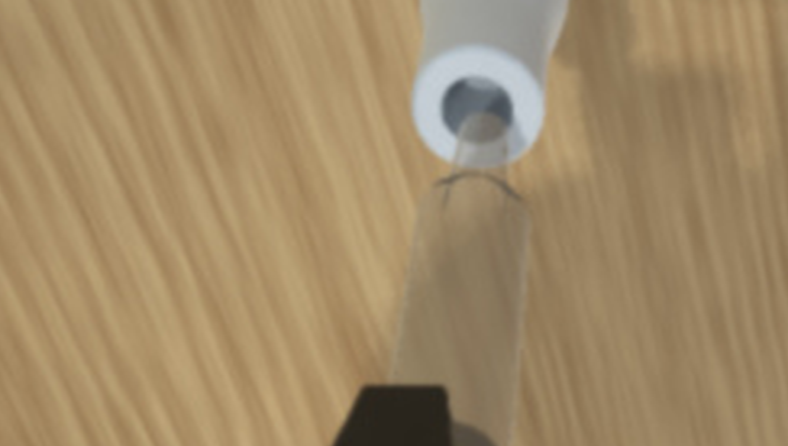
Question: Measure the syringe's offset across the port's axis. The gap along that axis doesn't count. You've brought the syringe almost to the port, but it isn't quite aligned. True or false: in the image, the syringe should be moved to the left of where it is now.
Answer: True

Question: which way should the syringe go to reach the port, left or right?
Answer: left

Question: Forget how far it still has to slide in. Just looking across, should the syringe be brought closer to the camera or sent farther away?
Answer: farther away

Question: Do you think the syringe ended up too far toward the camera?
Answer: Yes

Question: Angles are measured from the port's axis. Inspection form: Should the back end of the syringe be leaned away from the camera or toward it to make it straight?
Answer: The back end should be leaned 3.4° toward the camera.

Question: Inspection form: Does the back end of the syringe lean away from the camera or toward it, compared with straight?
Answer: The back end leans 3.4° away from the camera.

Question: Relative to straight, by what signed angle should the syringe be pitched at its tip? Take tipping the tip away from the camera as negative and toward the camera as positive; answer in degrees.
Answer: -3.4°
